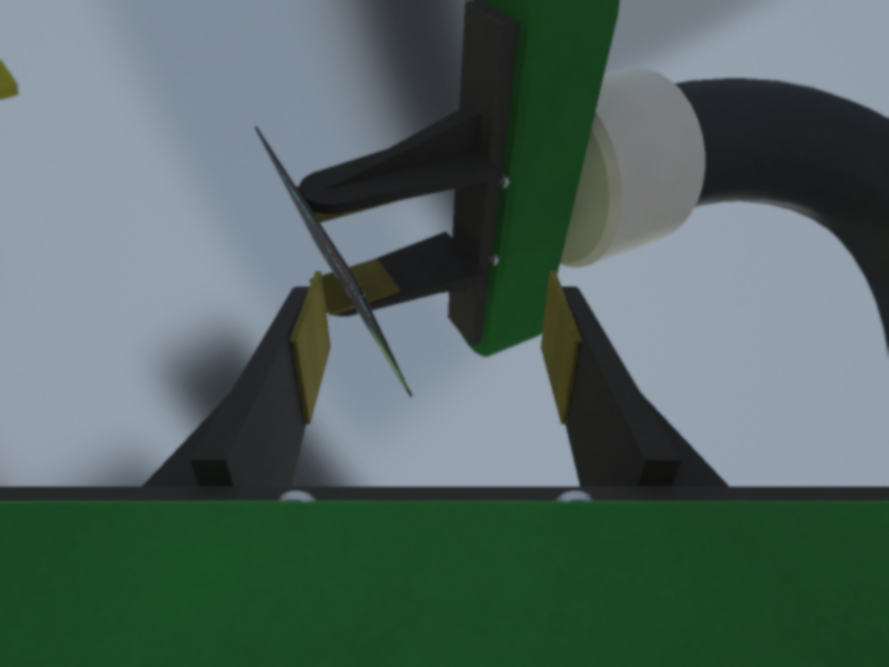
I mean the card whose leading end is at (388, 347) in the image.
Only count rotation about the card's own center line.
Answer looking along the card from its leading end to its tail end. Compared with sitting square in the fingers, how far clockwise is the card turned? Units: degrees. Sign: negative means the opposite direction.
-15
